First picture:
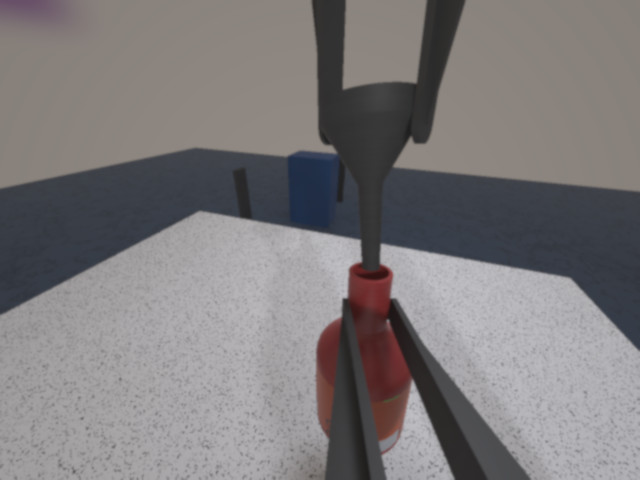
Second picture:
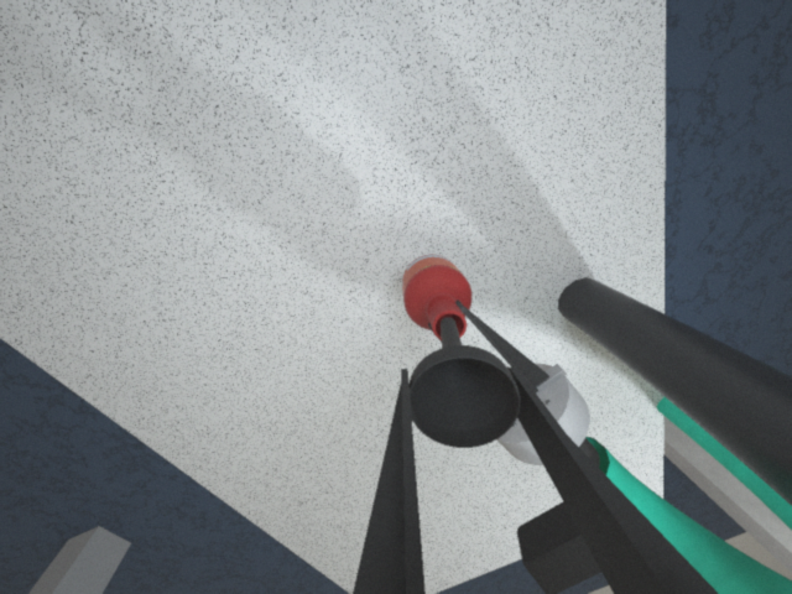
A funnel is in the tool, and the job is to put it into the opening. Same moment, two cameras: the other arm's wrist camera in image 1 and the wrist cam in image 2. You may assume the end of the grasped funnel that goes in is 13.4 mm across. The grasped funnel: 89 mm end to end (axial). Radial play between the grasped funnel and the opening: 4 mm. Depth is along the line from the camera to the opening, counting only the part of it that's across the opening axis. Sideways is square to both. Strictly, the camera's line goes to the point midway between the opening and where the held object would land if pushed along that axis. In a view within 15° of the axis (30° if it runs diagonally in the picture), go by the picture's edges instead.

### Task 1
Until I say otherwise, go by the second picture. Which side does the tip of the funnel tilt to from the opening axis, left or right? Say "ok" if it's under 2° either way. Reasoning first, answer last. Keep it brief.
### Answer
Tip at [447, 323]
50 mm back along its center line: [454, 359]
If it were straight, that would be at [463, 359]
The difference has a component of 7.9 px left
At about 1.75 px/mm, that's 7.9 / 1.75 = 4.5 mm
Its rear end leans asin(4.5 / 50) = 5° that way, so its tip points right
Answer: Right

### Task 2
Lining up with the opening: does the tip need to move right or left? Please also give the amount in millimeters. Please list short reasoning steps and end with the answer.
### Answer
Tip at [447, 323], opening at [449, 326]
Gap along the axis ≈ 0.7 mm
Pushed straight in, it lands at [447, 323]
Its miss has a component of 0.4 px left
Scale that way ≈ 1.36 px/mm
Offset = 0.4 / 1.36 = 0.3 mm
Answer: 0.3 mm right

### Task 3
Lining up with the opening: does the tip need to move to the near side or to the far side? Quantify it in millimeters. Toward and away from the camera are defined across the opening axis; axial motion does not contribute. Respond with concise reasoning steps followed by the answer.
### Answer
The second picture: tip at [447, 323], opening at [449, 326]
The first picture: tip at [370, 267], opening at [370, 270]
Let g be the gap along the axis, d the offset away from the second picture's camera, and s the offset to the right in the second picture
s ≈ -0.3 mm
In the second picture it looks -2.5 mm out along the axis: 0.45 g + 0.89 d = -2.5
In the first picture it looks 2.1 mm out along the axis: 0.88 g - 0.47 d - 0.03 s = 2.1
Solving: g = 0.7 mm, d = -3.2 mm
Answer: 3.2 mm to the far side
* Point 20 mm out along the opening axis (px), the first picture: [373, 239]
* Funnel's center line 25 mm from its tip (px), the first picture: [370, 227]
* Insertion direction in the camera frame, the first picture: [0.00, 0.93, 0.36]
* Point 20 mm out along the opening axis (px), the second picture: [455, 339]
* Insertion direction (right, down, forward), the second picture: [0.00, -0.32, 0.95]
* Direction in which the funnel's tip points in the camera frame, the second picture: [0.10, -0.32, 0.94]
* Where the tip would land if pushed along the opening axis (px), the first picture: [370, 268]

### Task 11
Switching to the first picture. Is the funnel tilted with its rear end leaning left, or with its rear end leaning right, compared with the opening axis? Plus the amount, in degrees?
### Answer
5° left

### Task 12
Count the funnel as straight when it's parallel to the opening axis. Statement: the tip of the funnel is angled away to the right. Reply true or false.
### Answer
true
